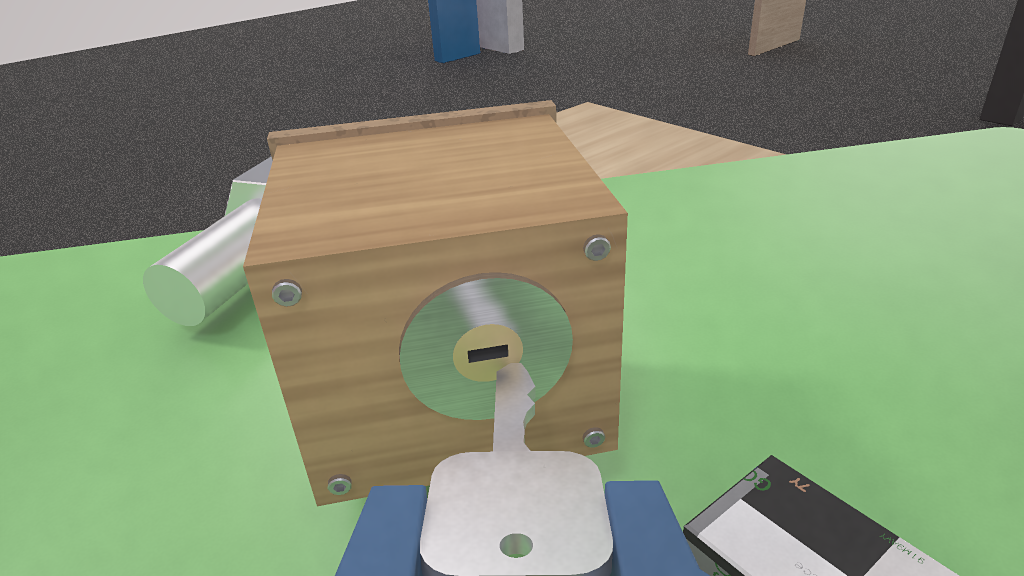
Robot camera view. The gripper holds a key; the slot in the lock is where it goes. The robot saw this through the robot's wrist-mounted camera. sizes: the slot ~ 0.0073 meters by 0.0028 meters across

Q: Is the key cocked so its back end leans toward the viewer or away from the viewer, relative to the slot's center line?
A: toward
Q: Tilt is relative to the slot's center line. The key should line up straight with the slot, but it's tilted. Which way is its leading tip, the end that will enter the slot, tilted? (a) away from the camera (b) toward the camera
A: a
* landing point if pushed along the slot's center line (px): (515, 366)
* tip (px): (515, 368)
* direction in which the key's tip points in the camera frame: [0.00, -0.38, 0.93]
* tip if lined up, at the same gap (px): (488, 355)
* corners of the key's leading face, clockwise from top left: (510, 363), (521, 363), (521, 373), (510, 373)
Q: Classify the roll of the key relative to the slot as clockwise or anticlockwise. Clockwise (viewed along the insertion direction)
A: clockwise
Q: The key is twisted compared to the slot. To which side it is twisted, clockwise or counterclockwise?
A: Clockwise
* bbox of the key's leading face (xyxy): [510, 363, 521, 373]
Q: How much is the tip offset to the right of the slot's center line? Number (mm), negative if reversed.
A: +4.0
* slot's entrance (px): (488, 353)
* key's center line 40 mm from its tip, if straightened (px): (575, 553)
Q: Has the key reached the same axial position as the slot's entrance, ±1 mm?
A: yes
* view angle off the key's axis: 29 degrees
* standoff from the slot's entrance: 0.5 mm
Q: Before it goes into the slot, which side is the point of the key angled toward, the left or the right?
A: It's angled toward the right.
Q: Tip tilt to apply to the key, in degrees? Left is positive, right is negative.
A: +9°
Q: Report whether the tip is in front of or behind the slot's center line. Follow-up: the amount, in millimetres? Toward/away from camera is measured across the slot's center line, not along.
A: behind, 4.7 mm
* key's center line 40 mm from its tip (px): (516, 521)
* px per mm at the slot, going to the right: 5.6
